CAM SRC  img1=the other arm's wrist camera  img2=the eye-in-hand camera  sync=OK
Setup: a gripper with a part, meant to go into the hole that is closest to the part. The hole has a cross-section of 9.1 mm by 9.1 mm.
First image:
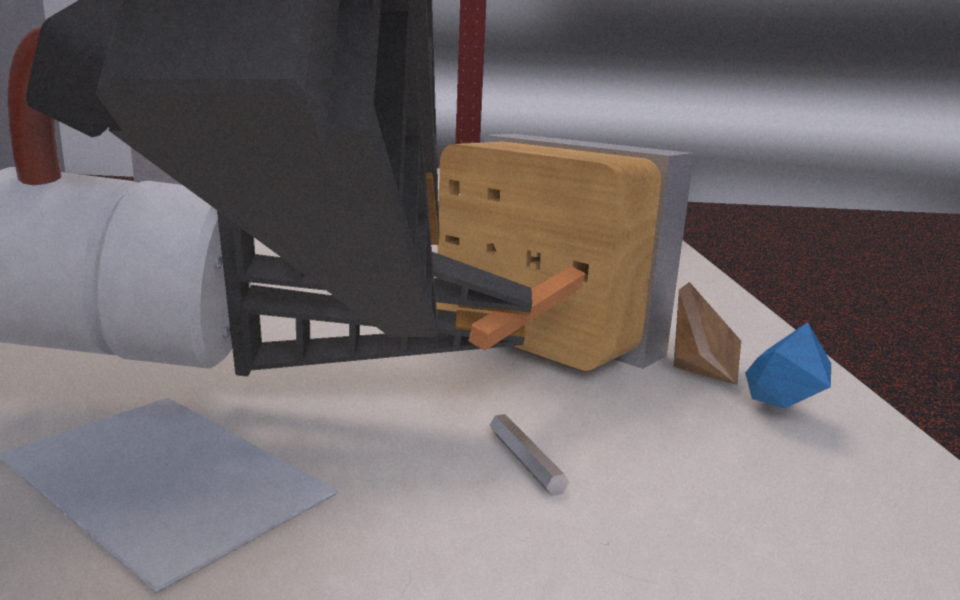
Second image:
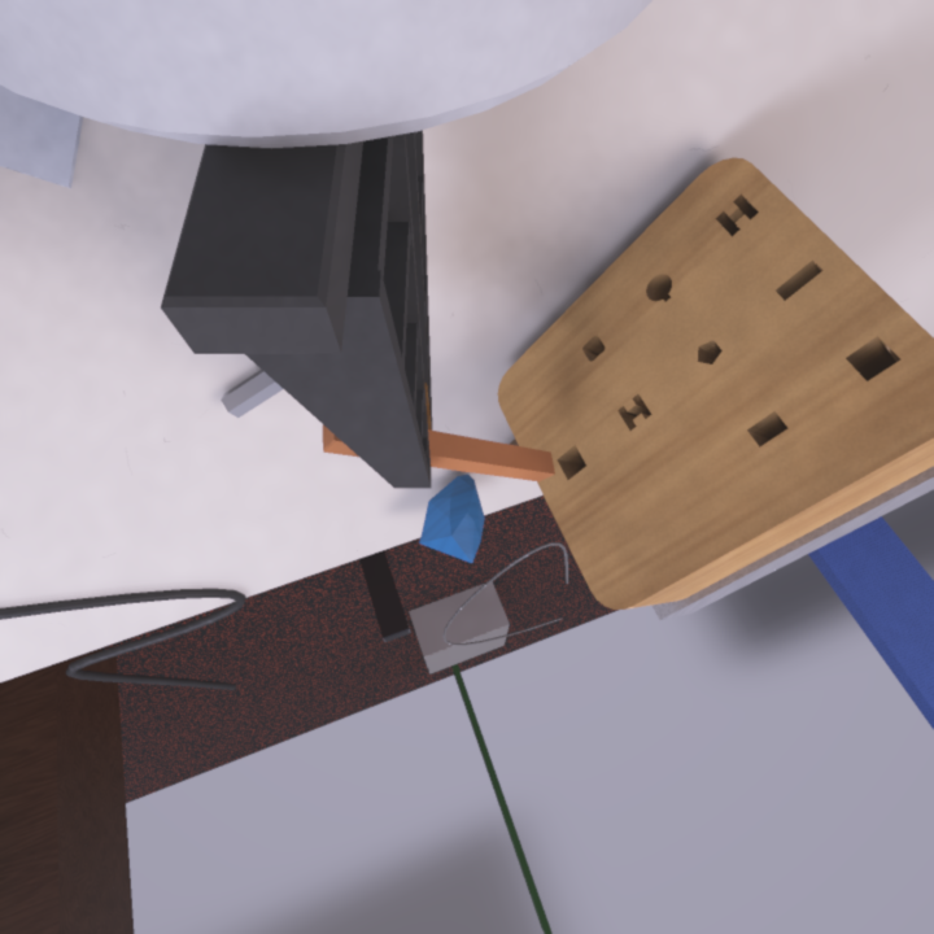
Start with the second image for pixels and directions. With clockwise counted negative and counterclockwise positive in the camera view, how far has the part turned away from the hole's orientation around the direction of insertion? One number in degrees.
-16°

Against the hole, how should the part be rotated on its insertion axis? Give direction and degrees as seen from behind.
Anticlockwise 16°

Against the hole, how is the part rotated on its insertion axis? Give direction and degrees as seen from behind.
Clockwise 16°

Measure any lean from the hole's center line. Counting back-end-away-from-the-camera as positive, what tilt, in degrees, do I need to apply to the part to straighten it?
-9 degrees

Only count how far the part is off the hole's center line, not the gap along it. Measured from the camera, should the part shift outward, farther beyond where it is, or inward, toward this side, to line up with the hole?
Inward

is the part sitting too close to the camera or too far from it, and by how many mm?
too far from the camera, 3.1 mm

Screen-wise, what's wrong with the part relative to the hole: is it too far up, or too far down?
It's too far down on the screen.

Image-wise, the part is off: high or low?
Low

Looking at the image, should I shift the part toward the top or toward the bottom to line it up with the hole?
Shift it toward the top of the image.
